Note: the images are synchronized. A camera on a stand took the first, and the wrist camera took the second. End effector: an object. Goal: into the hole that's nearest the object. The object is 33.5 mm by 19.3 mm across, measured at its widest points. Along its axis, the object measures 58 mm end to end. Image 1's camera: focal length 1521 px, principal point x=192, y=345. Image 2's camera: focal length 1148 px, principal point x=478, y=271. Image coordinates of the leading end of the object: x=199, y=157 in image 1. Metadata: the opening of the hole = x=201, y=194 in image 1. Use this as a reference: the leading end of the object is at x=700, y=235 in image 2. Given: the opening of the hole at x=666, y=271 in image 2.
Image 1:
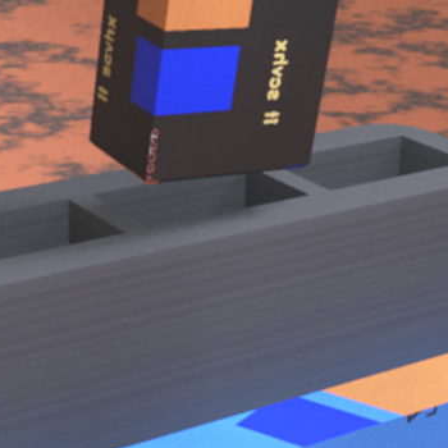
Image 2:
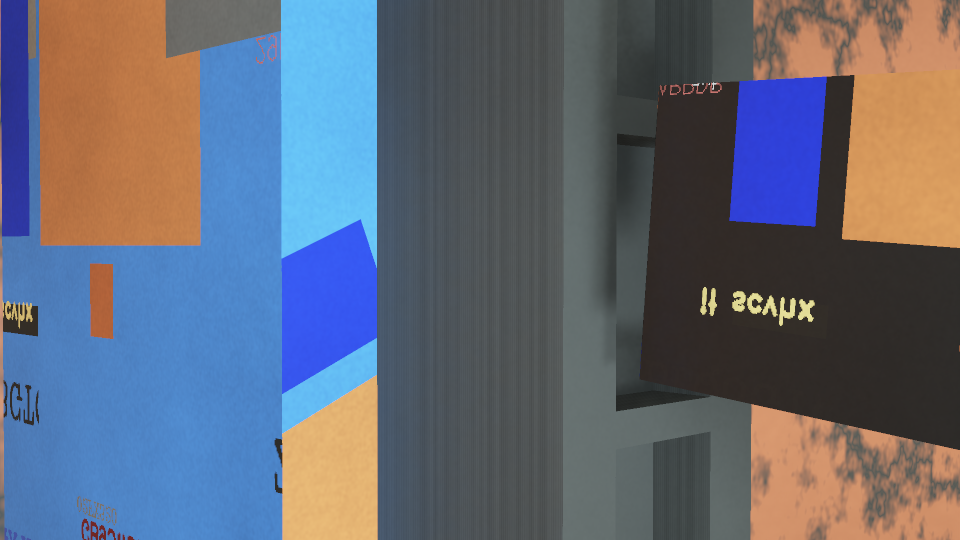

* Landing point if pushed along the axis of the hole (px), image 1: x=198, y=208
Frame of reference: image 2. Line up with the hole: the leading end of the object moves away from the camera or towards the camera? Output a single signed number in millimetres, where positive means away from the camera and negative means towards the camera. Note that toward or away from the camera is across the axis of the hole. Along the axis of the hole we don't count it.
6
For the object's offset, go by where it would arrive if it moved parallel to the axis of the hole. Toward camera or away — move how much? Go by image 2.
6 mm away from the camera.
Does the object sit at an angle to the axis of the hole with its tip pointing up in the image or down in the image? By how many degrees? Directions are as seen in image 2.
Up, 4 deg
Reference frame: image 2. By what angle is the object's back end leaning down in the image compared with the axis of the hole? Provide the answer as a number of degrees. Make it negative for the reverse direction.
4
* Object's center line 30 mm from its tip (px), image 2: x=932, y=254
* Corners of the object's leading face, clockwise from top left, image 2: x=658, y=93, x=757, y=108, x=738, y=364, x=639, y=370
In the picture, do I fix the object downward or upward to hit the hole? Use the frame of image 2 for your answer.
Fix it downward in the picture.
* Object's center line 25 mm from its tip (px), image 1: x=219, y=15
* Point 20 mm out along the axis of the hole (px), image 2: x=804, y=274
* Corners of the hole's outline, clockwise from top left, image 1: x=91, y=194, x=246, y=165, x=310, y=194, x=150, y=228
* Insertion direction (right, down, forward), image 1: [-0.02, 0.91, 0.42]
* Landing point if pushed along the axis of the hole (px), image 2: x=637, y=235
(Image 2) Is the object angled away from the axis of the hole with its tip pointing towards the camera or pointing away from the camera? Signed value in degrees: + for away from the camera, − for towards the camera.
6
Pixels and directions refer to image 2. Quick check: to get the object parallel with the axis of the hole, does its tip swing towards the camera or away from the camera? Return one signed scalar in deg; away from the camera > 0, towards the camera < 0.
-6
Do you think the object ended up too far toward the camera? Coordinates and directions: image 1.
Yes
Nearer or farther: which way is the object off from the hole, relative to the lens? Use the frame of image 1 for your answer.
Nearer
